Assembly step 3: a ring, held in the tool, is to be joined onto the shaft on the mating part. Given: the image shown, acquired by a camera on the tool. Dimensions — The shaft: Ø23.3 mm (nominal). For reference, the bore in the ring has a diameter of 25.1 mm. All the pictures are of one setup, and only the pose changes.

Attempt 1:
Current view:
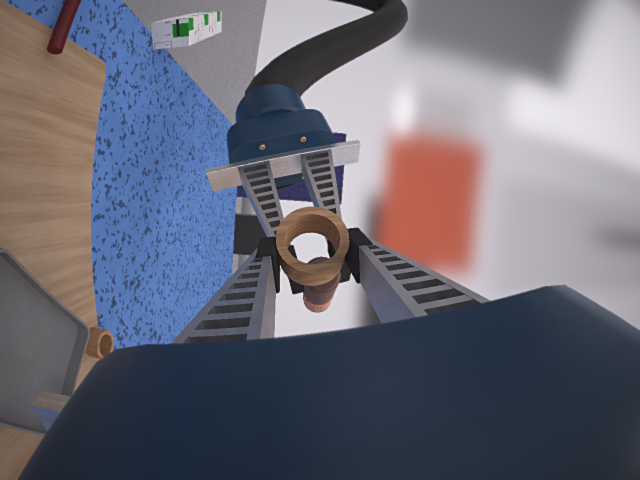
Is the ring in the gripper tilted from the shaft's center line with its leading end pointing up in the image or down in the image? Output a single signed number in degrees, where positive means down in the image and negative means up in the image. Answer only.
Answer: +5
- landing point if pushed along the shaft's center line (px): [310, 270]
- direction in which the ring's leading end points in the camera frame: [-0.04, 0.45, 0.89]

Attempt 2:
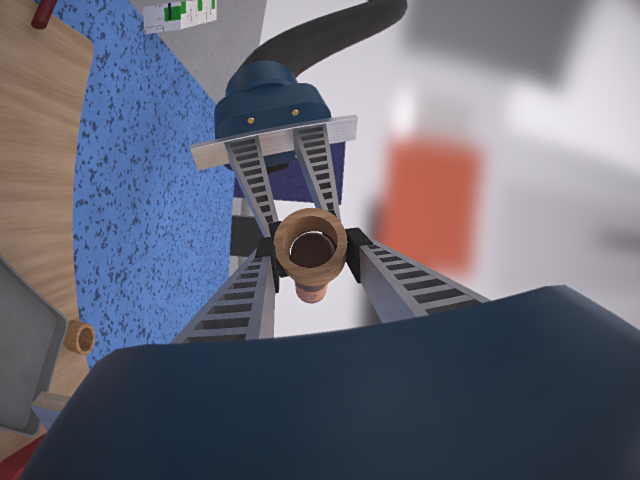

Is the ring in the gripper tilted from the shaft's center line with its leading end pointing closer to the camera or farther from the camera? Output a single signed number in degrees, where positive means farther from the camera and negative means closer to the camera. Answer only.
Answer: +1
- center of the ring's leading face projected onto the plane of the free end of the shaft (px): [313, 255]
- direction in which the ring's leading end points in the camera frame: [0.09, 0.37, 0.93]

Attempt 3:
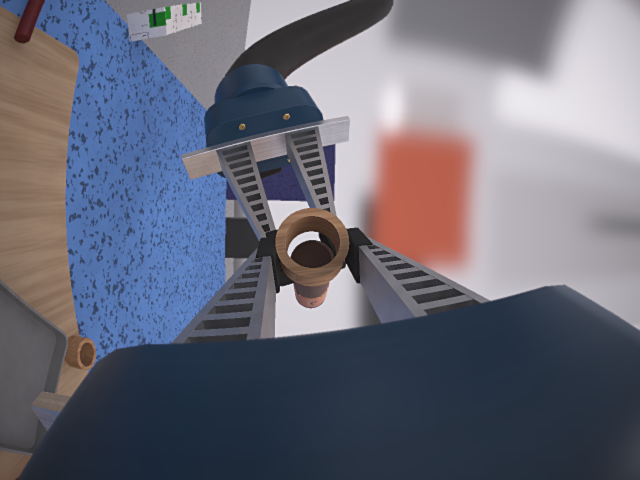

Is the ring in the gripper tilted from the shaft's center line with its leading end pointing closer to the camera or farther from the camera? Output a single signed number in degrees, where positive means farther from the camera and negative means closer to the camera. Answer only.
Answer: 0
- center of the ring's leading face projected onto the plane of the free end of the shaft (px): [311, 255]
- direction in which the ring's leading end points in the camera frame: [-0.02, 0.37, 0.93]
